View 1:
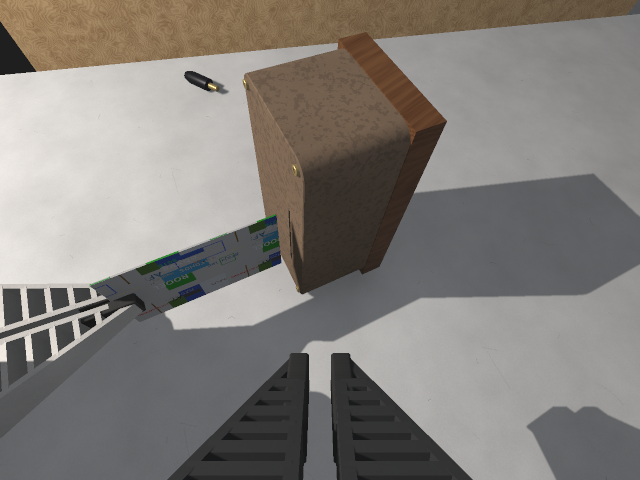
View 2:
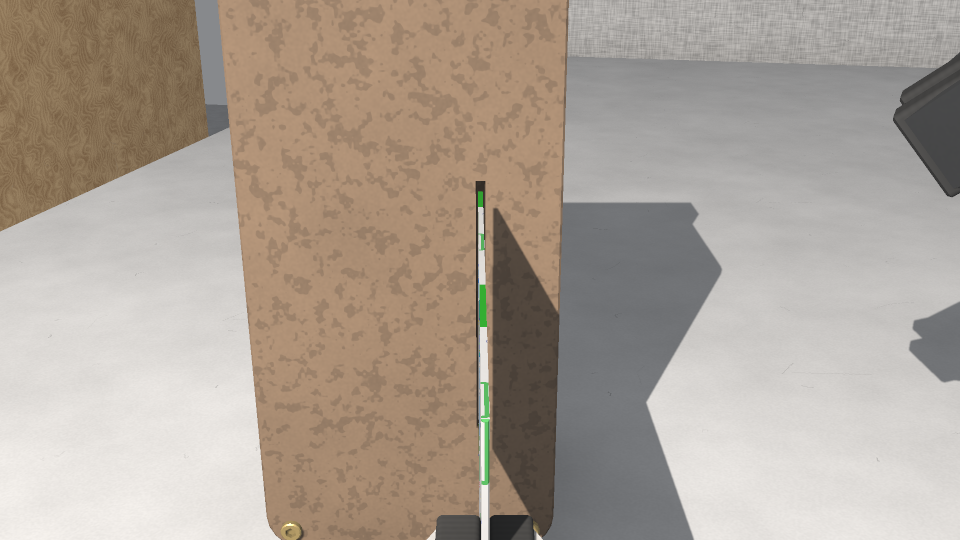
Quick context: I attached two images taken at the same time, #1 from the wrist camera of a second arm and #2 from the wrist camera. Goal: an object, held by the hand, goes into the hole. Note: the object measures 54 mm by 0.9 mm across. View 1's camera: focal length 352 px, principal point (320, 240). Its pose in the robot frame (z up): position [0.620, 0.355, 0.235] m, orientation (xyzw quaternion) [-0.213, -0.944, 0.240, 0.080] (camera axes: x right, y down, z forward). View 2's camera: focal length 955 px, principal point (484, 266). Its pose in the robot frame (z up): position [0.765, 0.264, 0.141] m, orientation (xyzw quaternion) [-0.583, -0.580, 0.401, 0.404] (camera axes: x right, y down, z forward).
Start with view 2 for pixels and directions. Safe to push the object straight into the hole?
Yes. It's lined up and straight, so slide it straight in.
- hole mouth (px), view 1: (290, 237)
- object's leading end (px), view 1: (279, 241)
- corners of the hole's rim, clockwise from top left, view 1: (288, 208), (289, 211), (292, 259), (290, 257)
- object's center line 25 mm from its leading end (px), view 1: (236, 258)
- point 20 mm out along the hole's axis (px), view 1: (256, 250)
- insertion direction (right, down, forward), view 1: [0.90, -0.36, 0.25]
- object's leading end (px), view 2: (480, 322)
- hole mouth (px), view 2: (480, 310)
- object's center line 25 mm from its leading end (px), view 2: (481, 380)
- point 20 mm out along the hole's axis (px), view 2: (480, 353)
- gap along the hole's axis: 7 mm
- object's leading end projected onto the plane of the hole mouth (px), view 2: (480, 308)
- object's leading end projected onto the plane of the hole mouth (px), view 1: (290, 237)
